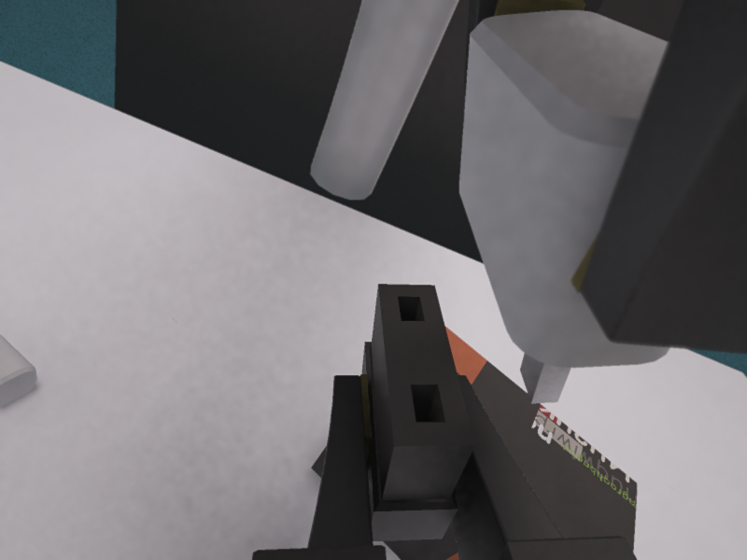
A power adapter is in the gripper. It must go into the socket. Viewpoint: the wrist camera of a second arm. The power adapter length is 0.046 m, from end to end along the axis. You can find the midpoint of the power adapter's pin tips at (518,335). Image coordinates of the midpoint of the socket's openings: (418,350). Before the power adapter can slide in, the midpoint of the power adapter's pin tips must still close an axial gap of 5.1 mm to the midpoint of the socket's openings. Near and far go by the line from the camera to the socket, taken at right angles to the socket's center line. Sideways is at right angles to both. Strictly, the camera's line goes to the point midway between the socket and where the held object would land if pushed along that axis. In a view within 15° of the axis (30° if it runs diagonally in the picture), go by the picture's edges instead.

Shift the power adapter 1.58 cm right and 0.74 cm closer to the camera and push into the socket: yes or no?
No. That move goes the wrong way. Tilt the power adapter's tail end 8 degrees right and 4 degrees farther from the camera, pivoting on its tip. Roll it 3 degrees counterclockwise, as seen from its tail end. Shift the power adapter 1.58 cm left and 0.74 cm closer to the camera. Then push it straight in.
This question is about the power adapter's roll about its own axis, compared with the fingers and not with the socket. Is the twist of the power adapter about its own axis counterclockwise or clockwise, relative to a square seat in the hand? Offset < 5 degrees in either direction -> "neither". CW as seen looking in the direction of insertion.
neither
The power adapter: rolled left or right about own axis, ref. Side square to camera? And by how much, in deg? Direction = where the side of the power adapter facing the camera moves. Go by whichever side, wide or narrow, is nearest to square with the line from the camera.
Right, 25 degrees
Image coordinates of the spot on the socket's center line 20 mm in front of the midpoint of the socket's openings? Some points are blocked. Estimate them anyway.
(437,266)
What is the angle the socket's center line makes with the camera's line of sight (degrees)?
41 degrees
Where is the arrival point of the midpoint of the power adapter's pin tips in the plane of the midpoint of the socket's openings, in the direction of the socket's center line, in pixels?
(510,353)
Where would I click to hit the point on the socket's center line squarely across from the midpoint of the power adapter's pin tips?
(422,332)
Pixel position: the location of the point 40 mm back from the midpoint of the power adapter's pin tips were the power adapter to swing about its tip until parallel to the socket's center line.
(623,106)
